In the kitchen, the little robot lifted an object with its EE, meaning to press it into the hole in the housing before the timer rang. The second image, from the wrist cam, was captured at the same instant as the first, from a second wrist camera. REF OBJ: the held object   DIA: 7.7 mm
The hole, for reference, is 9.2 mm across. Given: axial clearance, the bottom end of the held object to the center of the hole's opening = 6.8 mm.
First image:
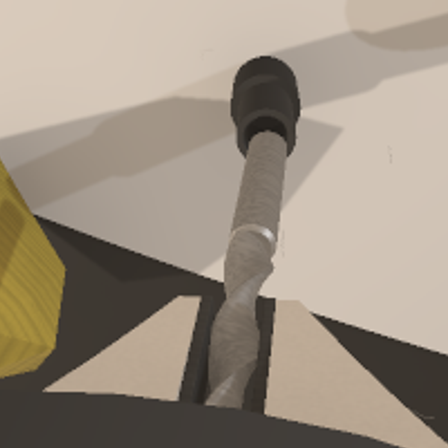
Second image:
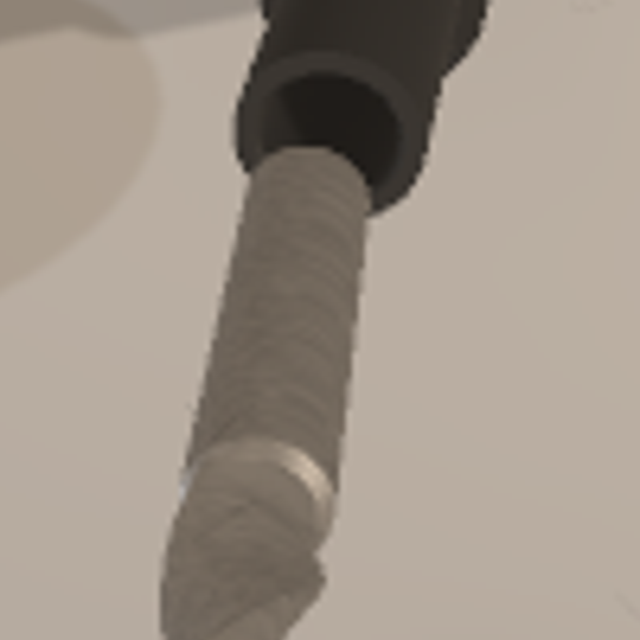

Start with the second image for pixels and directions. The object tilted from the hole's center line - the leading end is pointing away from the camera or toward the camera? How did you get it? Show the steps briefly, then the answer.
If it were straight, the object would be seen about 32° from end-on
It's seen about 25° from end-on
Its tail end leans 32 - 25 = 7° toward the camera, so its leading end points away from the camera
Final answer: away

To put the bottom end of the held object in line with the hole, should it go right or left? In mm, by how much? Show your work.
Leading end at x=308, y=197, hole at x=329, y=139
Gap along the axis ≈ 6.8 mm
Pushed straight in, it lands at x=324, y=143
Its miss has a component of 3.7 px left
Scale that way ≈ 15.67 px/mm
Offset = 3.7 / 15.67 = 0.2 mm
Final answer: right, 0.2 mm

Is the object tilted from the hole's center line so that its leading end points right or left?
left
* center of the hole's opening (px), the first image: x=266, y=137
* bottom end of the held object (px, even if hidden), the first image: x=268, y=147
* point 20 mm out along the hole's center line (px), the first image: x=267, y=173
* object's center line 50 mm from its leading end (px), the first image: x=244, y=298
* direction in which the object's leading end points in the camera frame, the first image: [0.02, -0.44, 0.90]
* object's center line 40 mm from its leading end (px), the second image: x=248, y=554
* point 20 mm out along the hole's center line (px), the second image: x=279, y=310
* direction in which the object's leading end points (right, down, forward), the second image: [0.02, -0.44, 0.90]
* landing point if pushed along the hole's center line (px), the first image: x=267, y=136

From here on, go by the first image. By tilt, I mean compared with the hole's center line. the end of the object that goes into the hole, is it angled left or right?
right

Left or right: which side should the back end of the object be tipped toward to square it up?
Right
